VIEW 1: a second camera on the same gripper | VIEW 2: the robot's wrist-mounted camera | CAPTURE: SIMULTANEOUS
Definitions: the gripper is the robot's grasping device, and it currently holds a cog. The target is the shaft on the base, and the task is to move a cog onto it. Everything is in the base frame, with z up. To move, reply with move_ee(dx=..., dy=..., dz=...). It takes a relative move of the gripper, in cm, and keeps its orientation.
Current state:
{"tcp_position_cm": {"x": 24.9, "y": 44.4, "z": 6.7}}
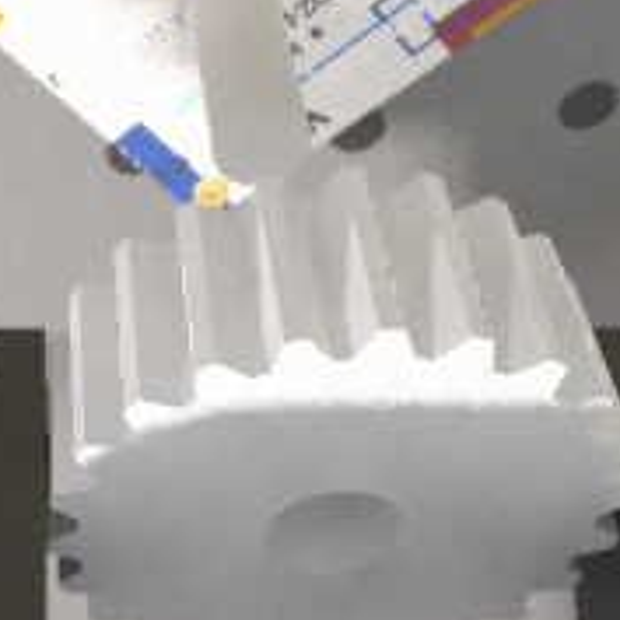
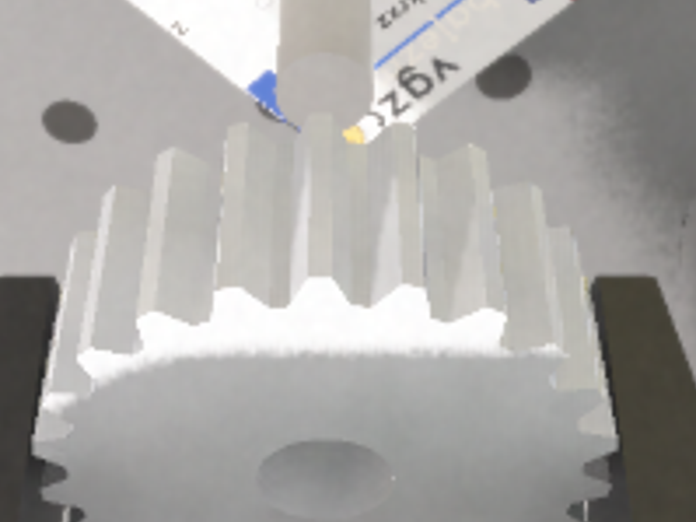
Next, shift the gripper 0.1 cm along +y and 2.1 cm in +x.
move_ee(dx=2.1, dy=0.1, dz=0.0)

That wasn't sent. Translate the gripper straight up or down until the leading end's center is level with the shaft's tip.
move_ee(dx=0.0, dy=0.0, dz=-3.6)
